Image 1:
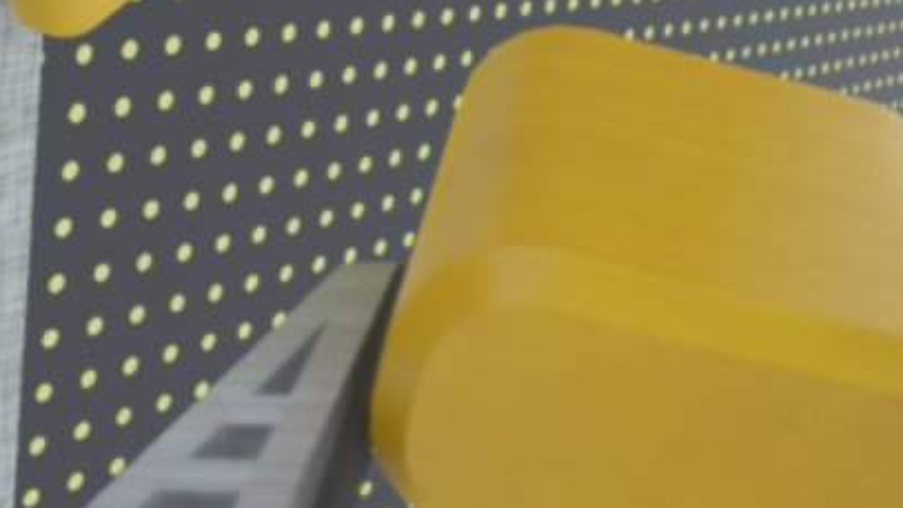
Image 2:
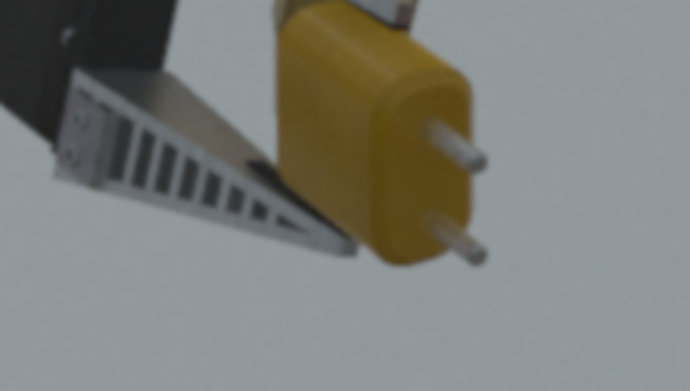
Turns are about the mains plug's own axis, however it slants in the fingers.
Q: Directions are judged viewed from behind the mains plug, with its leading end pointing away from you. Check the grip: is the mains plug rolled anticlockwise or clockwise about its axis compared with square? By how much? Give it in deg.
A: clockwise, 16.0°
